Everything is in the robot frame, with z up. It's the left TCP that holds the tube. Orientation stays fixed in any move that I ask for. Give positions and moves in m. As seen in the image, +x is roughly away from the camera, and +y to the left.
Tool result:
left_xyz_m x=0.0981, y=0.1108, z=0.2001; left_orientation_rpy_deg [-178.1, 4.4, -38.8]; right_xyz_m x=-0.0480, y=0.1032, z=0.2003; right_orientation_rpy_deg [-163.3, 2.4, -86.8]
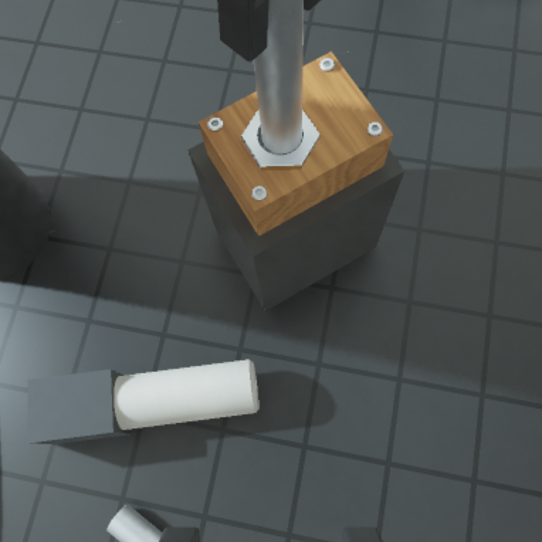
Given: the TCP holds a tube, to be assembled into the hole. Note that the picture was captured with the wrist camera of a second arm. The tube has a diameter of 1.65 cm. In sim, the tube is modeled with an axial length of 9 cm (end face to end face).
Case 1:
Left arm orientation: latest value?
[-178.1, 4.4, -38.8]
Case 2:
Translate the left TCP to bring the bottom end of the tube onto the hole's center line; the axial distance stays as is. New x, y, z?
x=0.0987, y=0.1115, z=0.2001
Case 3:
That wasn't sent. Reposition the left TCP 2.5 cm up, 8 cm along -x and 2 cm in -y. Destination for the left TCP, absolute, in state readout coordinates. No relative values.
x=0.0181, y=0.0908, z=0.2251
